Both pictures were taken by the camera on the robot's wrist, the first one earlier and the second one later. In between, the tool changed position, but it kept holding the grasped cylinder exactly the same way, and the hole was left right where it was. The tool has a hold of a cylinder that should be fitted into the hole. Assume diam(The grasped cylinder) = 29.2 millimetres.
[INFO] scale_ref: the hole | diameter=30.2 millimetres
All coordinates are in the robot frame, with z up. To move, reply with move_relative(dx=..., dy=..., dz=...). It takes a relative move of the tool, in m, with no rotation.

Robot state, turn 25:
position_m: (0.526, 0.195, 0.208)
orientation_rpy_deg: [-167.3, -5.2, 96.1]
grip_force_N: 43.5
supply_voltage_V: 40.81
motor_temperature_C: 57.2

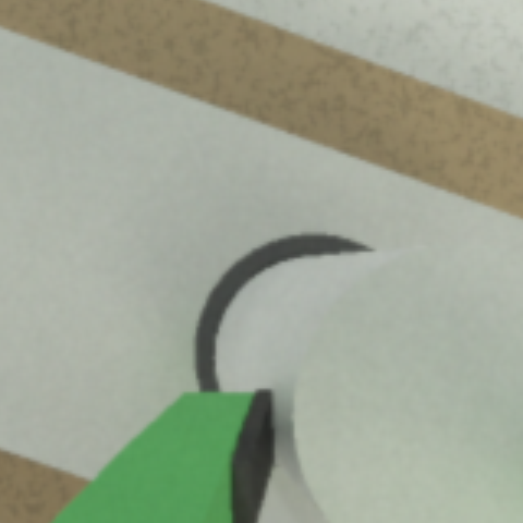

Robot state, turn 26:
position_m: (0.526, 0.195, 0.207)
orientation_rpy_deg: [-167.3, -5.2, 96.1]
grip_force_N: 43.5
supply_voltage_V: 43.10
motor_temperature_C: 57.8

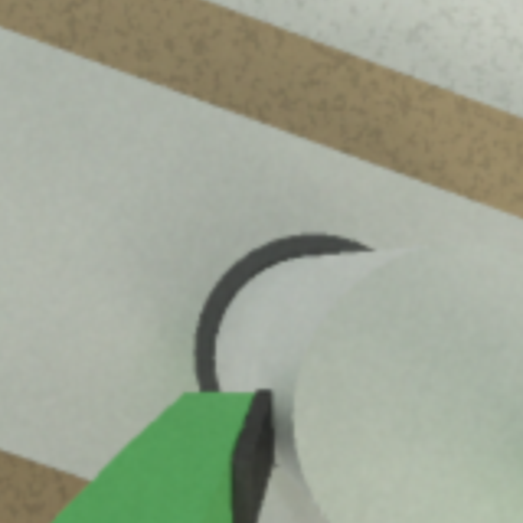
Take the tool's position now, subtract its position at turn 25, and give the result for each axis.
(0.000, 0.000, -0.001)

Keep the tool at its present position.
move_relative(dx=0.000, dy=0.000, dz=0.000)
